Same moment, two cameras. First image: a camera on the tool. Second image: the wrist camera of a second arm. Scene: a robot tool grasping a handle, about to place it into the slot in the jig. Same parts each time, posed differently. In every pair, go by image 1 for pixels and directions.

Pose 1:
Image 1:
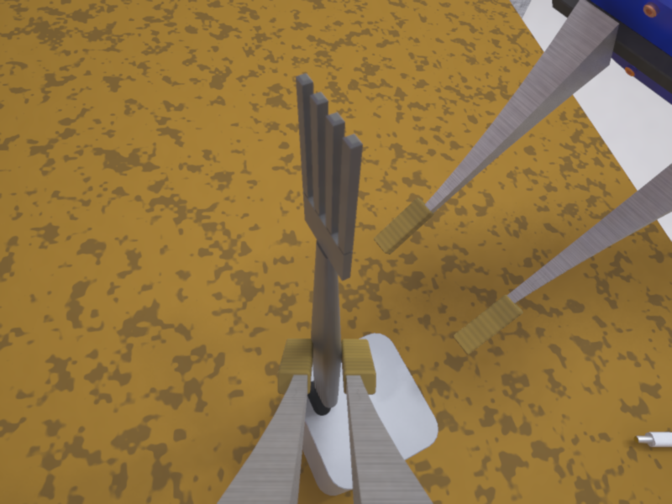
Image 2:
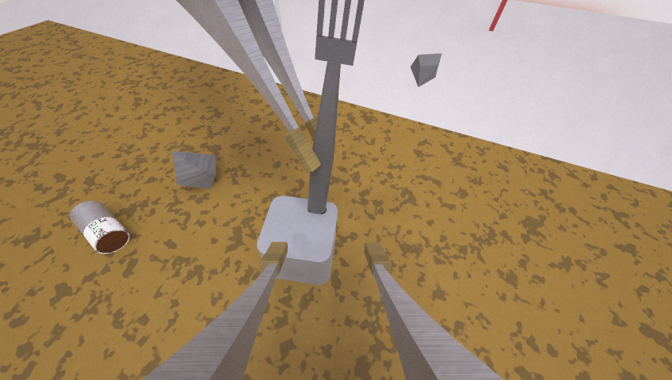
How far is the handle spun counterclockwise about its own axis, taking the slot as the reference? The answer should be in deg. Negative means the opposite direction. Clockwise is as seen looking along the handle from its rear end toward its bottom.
+1
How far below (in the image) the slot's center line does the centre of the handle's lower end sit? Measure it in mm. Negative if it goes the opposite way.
-1.3
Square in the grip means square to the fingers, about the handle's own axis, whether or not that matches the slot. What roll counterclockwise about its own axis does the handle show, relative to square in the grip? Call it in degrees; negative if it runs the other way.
+28
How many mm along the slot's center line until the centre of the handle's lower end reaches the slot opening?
1.4 mm

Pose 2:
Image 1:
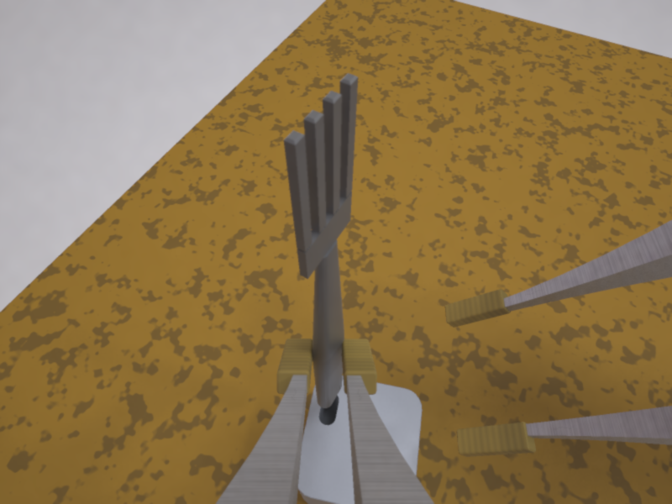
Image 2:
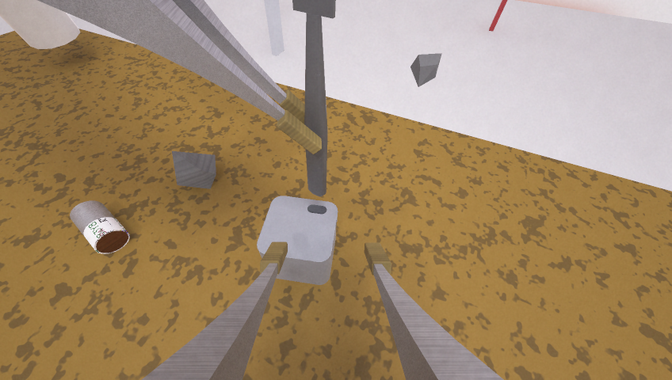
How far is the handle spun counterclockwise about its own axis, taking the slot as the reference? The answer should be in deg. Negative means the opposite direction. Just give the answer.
-19
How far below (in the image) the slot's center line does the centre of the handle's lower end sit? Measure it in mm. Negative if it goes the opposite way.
-0.4
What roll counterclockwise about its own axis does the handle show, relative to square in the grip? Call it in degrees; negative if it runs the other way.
-30
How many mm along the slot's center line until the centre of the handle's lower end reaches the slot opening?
21.5 mm

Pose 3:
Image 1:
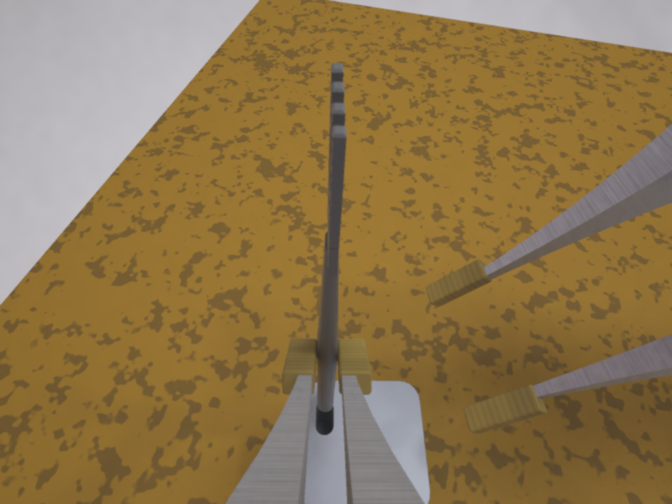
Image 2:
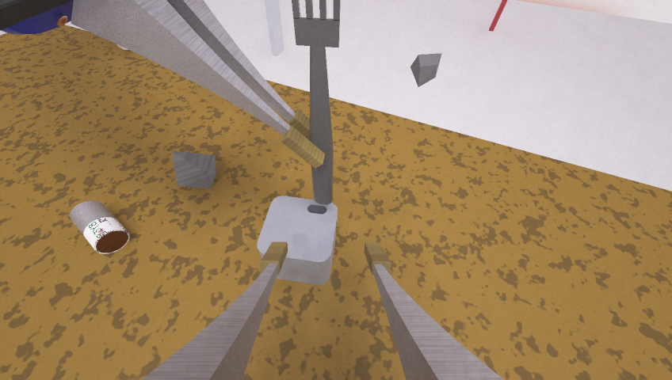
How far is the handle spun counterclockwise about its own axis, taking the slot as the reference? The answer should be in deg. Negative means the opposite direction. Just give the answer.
+1
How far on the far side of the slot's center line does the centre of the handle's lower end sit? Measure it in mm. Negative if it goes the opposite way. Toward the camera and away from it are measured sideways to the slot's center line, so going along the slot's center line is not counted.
+5.3
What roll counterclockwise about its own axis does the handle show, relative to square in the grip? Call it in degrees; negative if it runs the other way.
+1
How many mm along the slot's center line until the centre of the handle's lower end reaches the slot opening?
10.9 mm

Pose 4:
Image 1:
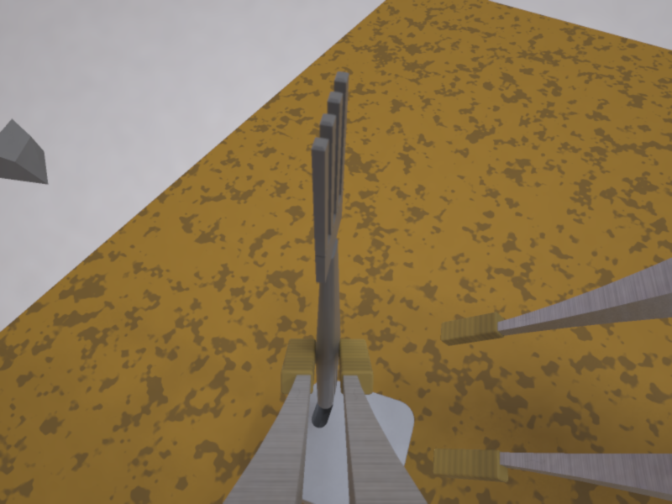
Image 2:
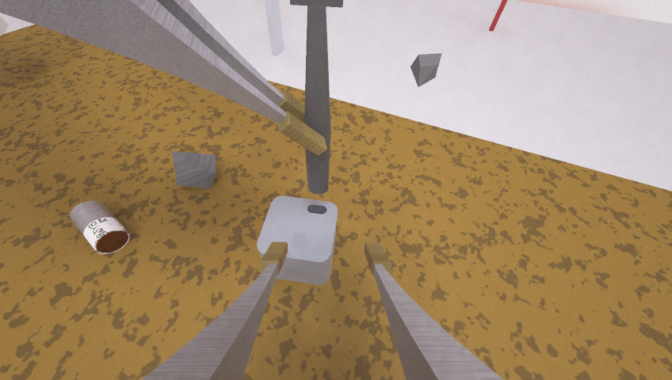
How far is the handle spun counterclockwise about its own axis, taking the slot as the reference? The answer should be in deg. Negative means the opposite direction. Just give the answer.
+7
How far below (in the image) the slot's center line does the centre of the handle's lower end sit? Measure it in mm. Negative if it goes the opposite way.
-0.5
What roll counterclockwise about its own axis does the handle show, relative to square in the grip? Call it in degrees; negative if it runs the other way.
-12
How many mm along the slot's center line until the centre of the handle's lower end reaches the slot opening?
28.3 mm

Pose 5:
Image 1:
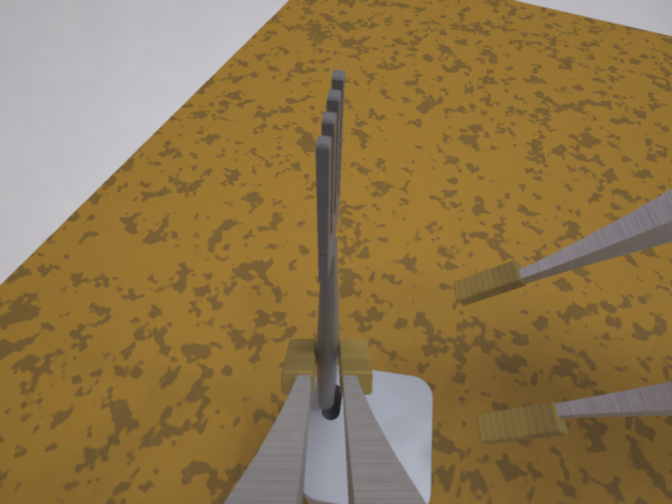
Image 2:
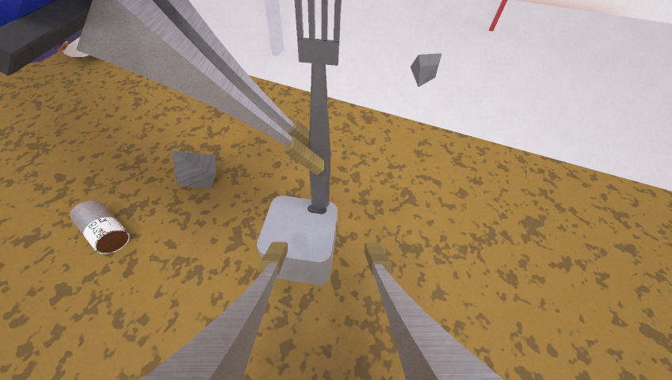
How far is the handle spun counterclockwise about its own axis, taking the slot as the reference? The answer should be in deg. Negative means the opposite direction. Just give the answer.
0
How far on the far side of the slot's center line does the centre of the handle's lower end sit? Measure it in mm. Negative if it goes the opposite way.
+2.5
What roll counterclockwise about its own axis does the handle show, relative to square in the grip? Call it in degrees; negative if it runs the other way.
-8
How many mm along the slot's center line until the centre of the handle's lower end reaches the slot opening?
1.4 mm
